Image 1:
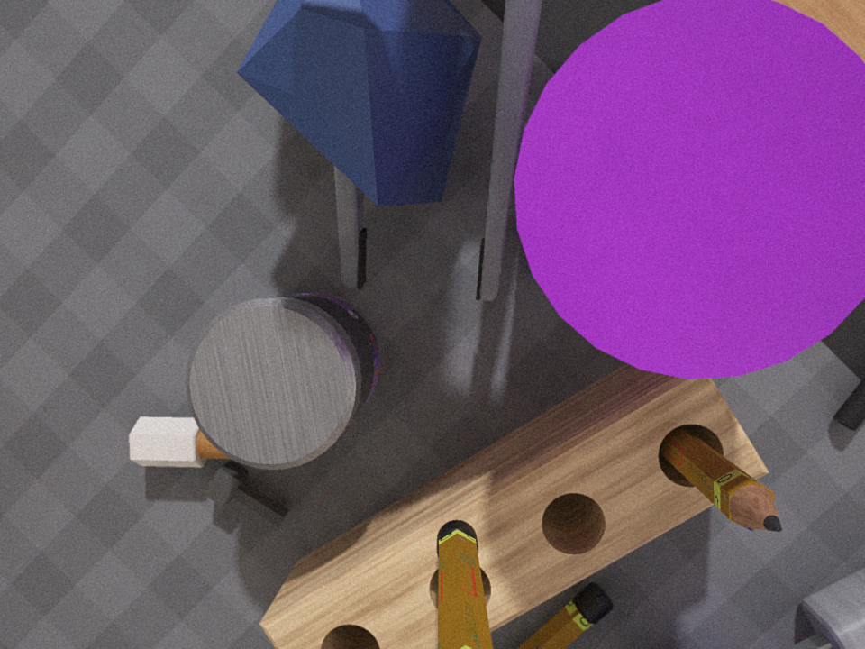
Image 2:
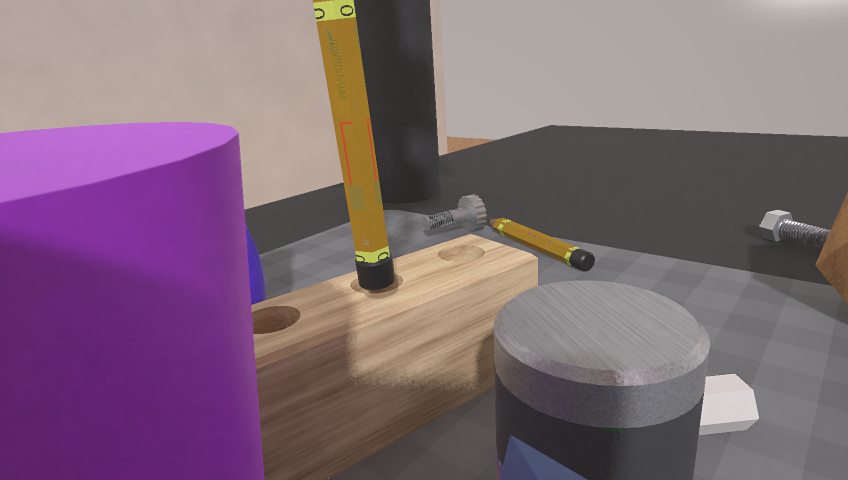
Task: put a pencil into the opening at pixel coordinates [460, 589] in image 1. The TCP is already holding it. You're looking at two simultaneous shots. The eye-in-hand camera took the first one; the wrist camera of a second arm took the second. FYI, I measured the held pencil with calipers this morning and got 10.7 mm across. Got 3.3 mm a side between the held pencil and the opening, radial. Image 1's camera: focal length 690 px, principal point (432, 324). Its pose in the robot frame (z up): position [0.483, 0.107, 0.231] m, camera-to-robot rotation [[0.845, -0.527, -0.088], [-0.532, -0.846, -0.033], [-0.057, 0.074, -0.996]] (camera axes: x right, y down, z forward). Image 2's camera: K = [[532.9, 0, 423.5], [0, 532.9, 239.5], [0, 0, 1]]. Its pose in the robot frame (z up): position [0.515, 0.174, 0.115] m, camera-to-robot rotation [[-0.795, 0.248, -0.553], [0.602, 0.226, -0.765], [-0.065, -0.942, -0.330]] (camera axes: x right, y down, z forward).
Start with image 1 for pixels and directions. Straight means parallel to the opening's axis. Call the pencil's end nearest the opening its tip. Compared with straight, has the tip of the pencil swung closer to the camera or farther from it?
farther
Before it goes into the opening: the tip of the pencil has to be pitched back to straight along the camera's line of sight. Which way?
Toward the lens
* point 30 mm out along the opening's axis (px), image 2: (367, 193)
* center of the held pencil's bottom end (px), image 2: (377, 283)
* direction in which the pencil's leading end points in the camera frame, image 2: [0.10, 0.91, 0.40]
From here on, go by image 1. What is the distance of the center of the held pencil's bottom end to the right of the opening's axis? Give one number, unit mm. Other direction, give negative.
-1.5
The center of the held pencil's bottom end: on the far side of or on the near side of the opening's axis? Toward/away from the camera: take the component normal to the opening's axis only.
near side
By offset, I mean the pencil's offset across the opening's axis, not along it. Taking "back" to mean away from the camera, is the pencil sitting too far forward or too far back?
too far forward
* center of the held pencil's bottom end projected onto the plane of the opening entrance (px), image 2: (379, 305)
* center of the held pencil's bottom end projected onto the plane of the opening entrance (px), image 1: (457, 529)
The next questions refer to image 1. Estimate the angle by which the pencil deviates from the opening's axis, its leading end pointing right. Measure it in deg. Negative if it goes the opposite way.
-2
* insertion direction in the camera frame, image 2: [0.07, 0.94, 0.33]
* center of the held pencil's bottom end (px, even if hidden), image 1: (456, 538)
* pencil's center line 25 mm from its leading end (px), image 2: (365, 203)
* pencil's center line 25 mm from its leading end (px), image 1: (459, 573)
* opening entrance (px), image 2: (376, 282)
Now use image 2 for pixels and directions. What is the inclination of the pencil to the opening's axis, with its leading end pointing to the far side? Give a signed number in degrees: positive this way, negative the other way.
4
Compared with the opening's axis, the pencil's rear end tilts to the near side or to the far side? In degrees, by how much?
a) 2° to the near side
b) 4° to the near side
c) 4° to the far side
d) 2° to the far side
b
